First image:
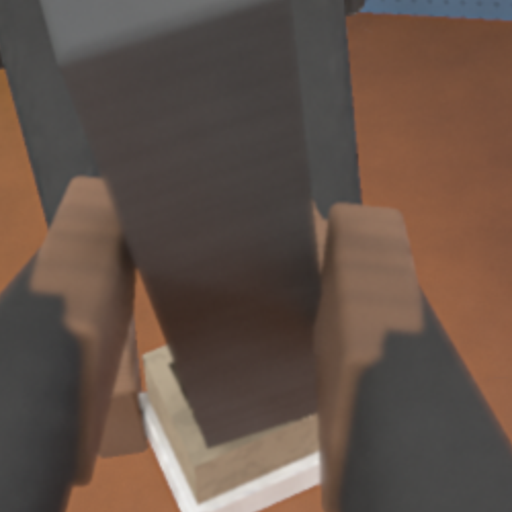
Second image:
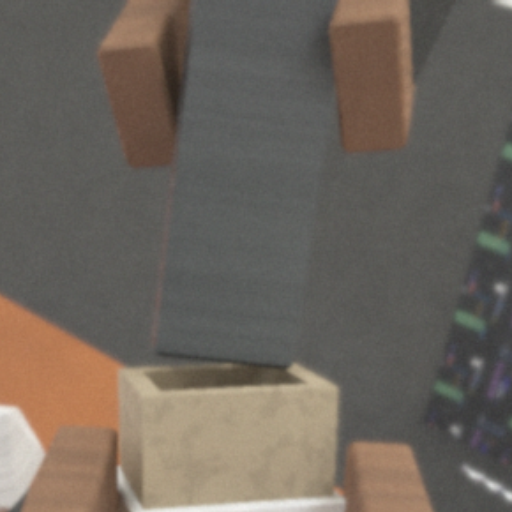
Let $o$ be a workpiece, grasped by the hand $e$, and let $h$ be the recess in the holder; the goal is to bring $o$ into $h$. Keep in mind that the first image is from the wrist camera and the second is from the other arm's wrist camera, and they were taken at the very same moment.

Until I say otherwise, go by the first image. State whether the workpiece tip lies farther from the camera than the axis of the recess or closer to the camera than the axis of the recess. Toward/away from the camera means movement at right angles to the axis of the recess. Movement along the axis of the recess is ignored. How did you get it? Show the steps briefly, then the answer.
The first image: tip at [258, 392], recess at [249, 374]
The second image: tip at [218, 357], recess at [222, 377]
Let g be the gap along the axis, d the offset away from the first image's camera, and s the offset to the right in the first image
s ≈ 1.5 mm
In the first image it looks -2.4 mm out along the axis: 0.45 g + 0.9 d - 0.01 s = -2.4
In the second image it looks 2.8 mm out along the axis: 0.98 g - 0.19 d + 0.04 s = 2.8
Solving: g = 2.1 mm, d = -3.7 mm
Answer: Closer
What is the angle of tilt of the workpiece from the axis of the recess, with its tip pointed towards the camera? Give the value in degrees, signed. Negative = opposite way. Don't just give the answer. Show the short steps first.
Tip at [258, 392]
50 mm back along its center line: [212, 208]
If it were straight, that would be at [266, 184]
The difference has a component of 23.9 px closer to the camera
At about 7.78 px/mm, that's 23.9 / 7.78 = 3.1 mm
Its tail end leans asin(3.1 / 50) = 4° that way, so its tip points farther from the camera
Answer: -4
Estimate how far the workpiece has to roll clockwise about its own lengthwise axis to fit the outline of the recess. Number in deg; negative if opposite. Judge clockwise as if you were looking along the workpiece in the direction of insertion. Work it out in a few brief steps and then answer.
Across its tip, its midline runs from [200, 411] to [316, 373]
Matched to the recess, that would run from [203, 419] to [313, 366]
So it's rolled about 8° clockwise
Answer: -8
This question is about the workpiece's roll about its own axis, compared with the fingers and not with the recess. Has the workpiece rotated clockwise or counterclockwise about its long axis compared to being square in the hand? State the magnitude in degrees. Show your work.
Across its tip, its midline runs from [200, 411] to [316, 373]
Square in the fingers, that would run from [198, 389] to [320, 395]
So it's rolled about 22° counterclockwise
Answer: 22 degrees counterclockwise
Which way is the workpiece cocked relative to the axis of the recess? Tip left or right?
Right
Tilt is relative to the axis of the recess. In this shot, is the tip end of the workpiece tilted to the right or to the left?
It's tilted to the right.
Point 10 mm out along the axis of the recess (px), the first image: [249, 341]
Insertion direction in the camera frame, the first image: [0.04, 0.60, 0.80]
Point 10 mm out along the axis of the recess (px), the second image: [223, 303]
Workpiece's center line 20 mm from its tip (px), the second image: [238, 209]
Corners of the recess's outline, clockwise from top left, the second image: [141, 371], [278, 365], [309, 383], [160, 391]
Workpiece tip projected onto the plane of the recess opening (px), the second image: [218, 371]
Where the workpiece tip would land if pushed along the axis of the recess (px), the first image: [258, 399]
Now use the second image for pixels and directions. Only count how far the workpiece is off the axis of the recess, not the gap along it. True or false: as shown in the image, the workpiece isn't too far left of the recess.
False
